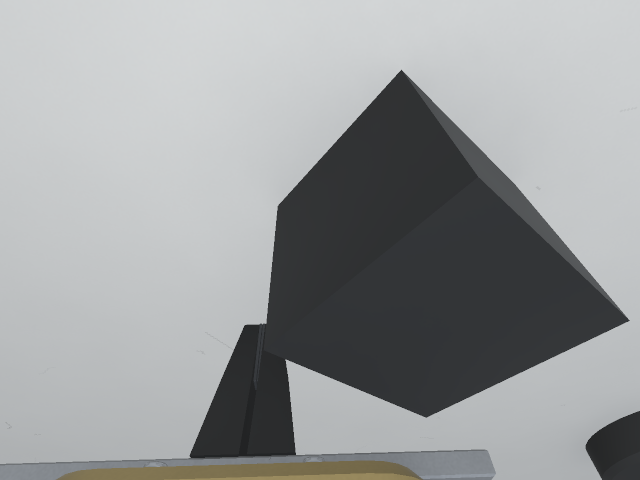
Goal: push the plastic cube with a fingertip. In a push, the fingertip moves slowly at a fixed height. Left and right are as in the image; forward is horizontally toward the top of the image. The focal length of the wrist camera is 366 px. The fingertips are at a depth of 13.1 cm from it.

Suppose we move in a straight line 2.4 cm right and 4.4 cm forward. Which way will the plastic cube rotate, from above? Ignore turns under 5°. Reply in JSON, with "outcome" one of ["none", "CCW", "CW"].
{"outcome": "CW"}

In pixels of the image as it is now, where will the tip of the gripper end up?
(333, 230)
